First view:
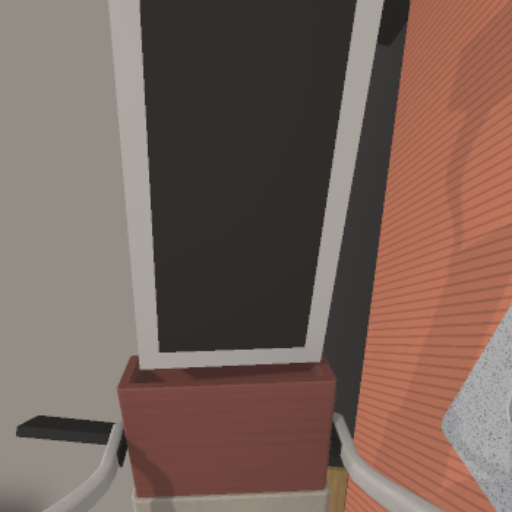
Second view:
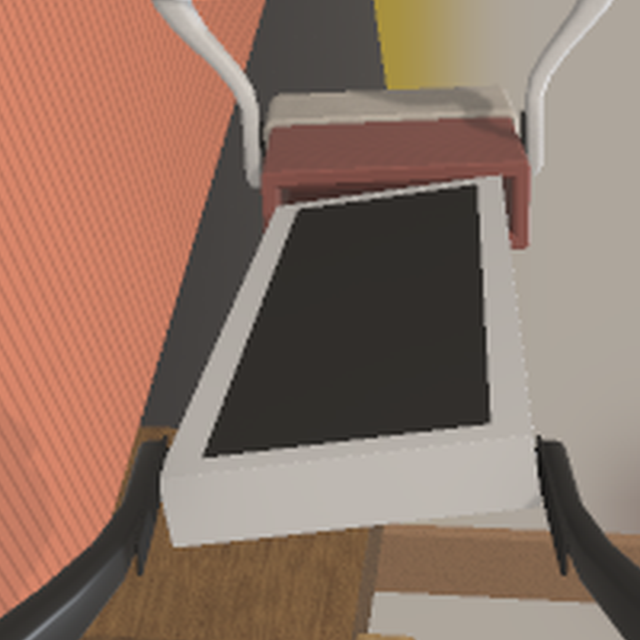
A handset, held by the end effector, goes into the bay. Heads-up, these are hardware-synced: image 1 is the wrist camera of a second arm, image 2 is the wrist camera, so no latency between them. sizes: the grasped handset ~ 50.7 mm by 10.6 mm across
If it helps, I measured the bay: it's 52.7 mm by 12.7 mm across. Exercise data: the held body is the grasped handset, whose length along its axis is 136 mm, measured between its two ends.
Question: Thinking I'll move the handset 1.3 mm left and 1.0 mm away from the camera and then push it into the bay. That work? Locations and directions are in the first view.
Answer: Not yet. Tilt the handset's back end 4 degrees left and 3 degrees away from the camera, pivoting on its tip. Roll it 7 degrees clockwise, as seen from its back end. Then make that move, and slide it straight in.

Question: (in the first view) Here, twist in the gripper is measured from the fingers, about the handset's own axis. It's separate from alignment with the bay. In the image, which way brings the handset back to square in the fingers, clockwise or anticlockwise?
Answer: clockwise

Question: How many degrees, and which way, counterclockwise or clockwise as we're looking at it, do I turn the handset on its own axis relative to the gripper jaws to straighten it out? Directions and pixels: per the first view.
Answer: 9 degrees clockwise
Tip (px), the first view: [230, 356]
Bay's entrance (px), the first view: [226, 367]
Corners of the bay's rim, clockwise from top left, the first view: [140, 360], [310, 353], [320, 374], [133, 381]
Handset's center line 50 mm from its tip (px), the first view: [238, 165]
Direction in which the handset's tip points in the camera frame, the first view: [-0.04, 0.87, 0.49]
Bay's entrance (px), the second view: [396, 211]
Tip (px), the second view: [391, 213]
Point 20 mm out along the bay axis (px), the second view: [399, 241]
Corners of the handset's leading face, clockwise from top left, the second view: [276, 206], [501, 174], [507, 220], [285, 251]
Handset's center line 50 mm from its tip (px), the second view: [380, 285]
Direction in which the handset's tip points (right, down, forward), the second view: [0.07, -0.39, 0.92]
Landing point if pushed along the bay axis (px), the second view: [390, 208]
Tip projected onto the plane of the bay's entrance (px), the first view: [230, 368]
